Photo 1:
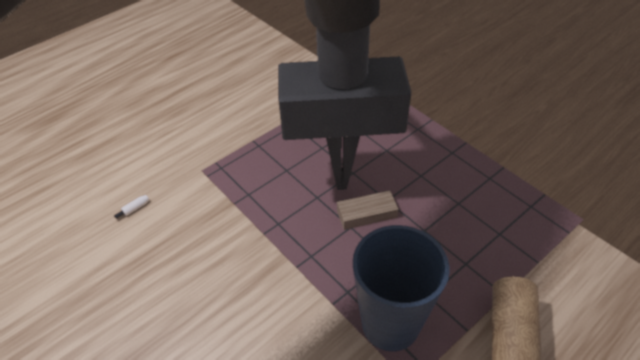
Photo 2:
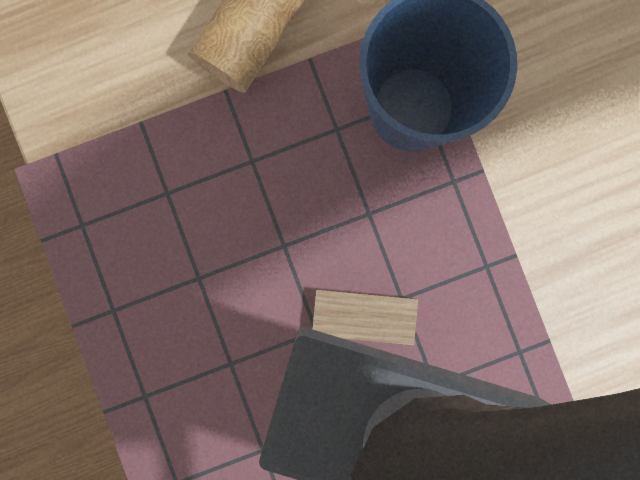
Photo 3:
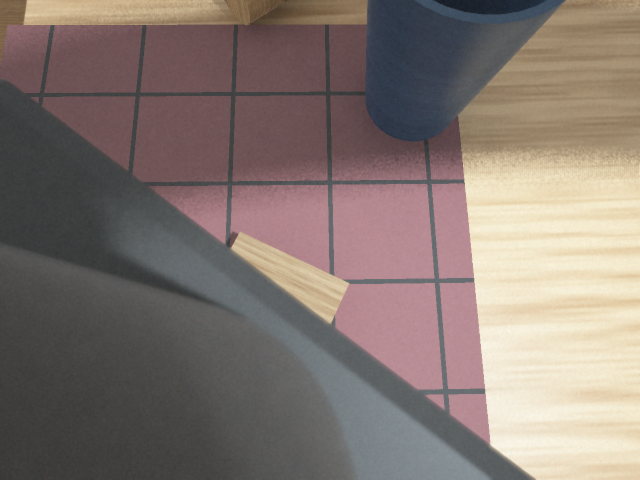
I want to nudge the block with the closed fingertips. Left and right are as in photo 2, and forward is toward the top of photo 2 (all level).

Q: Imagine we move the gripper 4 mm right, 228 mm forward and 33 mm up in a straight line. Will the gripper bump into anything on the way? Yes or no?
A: Yes
